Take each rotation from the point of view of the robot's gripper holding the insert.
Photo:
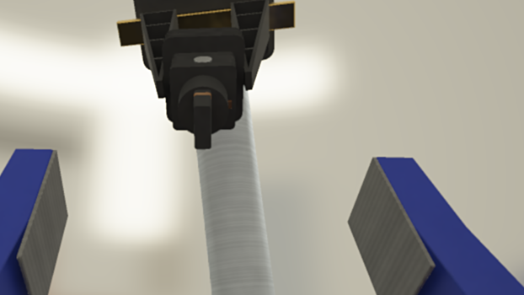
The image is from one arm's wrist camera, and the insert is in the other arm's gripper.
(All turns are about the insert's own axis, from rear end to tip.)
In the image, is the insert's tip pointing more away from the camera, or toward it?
Toward
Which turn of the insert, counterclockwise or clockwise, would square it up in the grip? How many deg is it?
4° clockwise
